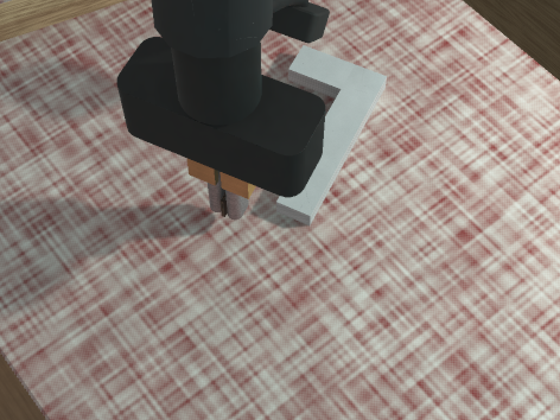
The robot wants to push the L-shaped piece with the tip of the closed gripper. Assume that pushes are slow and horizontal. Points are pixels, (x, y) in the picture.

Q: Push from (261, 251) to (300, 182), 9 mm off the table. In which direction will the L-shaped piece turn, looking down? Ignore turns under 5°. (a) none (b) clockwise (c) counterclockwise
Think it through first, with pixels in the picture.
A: In the picture, it goes mostly up.
The center of mass is at (330, 124).
The push's line passes through the center of mass.
Pushing up, through the center of mass, slides it with almost no turn.
Answer: a
